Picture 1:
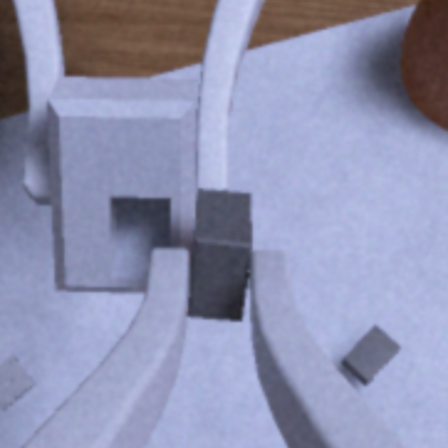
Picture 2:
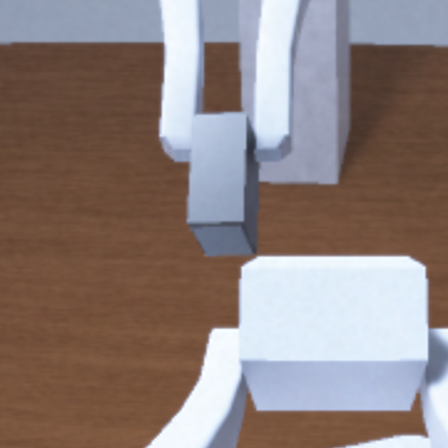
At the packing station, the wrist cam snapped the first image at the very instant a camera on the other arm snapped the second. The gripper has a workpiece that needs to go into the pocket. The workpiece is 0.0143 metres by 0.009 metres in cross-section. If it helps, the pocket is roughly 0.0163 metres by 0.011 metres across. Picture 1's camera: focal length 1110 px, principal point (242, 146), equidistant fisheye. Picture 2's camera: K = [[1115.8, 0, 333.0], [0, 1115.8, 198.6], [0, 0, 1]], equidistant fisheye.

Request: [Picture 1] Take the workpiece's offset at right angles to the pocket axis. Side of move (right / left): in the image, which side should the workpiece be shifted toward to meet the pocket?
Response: Left
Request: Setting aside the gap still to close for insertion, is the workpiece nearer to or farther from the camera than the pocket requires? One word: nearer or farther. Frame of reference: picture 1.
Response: nearer
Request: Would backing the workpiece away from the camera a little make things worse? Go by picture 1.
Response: No
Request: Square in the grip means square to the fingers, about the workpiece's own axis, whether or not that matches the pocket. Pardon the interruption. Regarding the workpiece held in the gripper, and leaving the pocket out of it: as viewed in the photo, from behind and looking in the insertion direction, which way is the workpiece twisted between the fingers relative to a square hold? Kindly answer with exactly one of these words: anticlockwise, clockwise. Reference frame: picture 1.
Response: clockwise
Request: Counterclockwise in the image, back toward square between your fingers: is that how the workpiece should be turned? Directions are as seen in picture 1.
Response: Yes
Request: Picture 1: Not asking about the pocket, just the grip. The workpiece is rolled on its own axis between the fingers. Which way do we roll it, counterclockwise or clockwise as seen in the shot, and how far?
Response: Counterclockwise, 5°
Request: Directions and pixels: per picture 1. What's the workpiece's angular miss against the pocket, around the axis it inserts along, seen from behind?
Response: 5 degrees clockwise
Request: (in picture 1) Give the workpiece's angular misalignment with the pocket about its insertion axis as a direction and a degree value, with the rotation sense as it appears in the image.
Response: clockwise 5 deg
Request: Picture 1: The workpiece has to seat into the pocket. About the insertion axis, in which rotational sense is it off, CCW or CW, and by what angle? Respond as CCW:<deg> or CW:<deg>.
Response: CW:5
